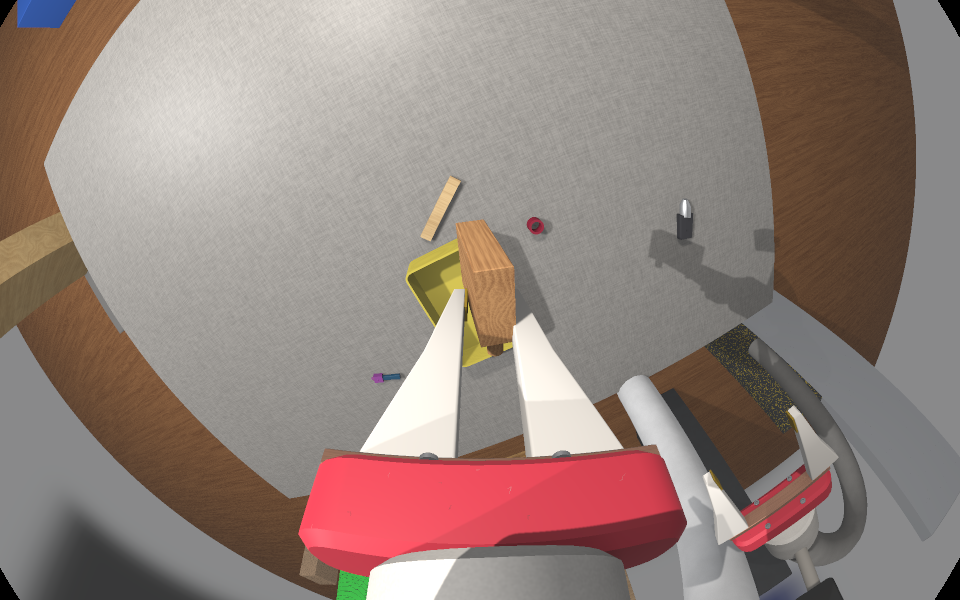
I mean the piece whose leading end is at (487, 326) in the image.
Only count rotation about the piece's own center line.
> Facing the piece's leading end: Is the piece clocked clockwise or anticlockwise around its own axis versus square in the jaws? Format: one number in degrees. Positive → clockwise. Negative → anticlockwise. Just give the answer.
10
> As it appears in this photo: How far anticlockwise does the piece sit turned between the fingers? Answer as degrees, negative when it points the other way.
10
